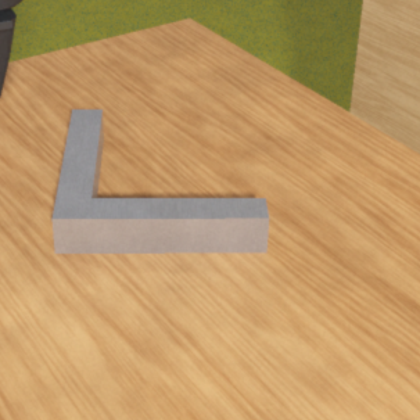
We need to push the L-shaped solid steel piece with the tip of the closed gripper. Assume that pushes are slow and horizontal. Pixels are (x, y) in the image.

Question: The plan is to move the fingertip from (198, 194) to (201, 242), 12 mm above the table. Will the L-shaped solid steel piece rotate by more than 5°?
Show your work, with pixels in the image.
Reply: In the image, it goes mostly down.
The center of mass is at (121, 196).
The push's line passes right of the center of mass.
Pushing down, right of the center of mass, turns it clockwise.
Answer: Yes
